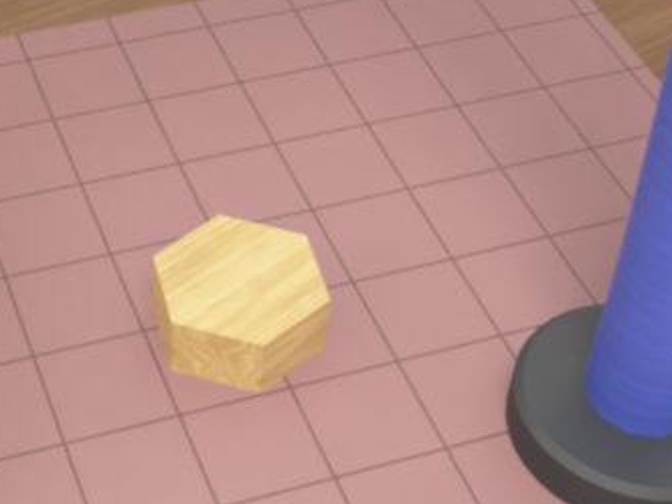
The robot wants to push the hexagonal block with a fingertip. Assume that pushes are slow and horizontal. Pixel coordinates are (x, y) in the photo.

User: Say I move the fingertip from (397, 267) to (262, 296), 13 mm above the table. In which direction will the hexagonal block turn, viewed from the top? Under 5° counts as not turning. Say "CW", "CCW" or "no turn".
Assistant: no turn
